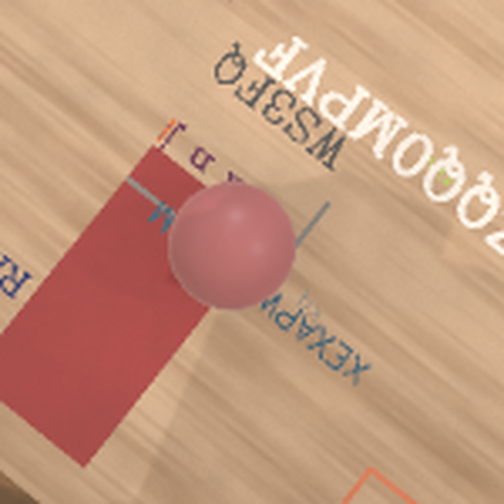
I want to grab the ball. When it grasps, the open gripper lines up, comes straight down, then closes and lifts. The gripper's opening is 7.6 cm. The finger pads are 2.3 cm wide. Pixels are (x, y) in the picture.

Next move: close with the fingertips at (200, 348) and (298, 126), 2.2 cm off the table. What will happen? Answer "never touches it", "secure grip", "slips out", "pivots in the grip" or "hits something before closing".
secure grip
